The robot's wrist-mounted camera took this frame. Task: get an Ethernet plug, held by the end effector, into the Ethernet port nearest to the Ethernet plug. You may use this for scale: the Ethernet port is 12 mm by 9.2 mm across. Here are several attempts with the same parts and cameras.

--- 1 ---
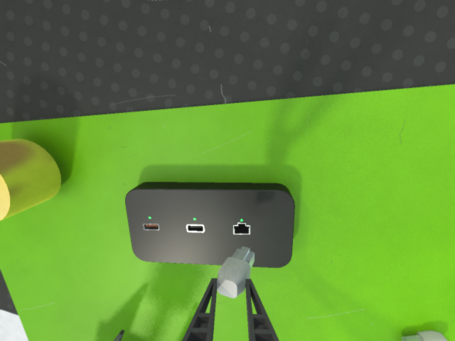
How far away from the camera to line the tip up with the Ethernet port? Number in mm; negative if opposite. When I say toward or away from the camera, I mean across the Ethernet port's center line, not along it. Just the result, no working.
0.2
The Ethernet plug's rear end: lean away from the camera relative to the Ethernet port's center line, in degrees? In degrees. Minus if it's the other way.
-2
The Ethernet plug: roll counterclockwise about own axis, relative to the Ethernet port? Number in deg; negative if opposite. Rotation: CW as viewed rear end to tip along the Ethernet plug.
-2

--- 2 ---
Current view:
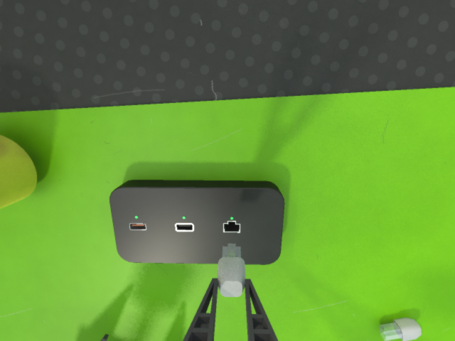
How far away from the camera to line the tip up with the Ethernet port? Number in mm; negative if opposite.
0.0
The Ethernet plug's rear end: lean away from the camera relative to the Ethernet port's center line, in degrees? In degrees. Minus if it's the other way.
0
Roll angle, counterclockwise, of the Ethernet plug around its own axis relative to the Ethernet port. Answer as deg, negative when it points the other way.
0

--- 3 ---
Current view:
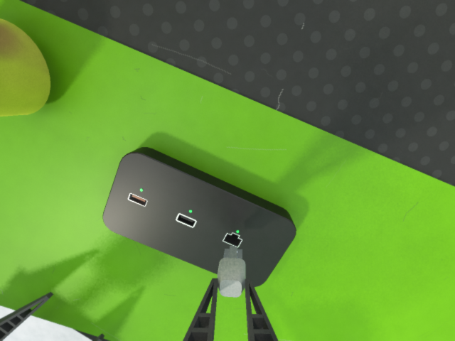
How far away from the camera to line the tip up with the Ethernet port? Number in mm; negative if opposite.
2.3
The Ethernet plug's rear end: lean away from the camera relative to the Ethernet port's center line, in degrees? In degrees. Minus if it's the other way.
-6
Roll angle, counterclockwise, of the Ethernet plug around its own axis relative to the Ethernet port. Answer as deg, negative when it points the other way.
25
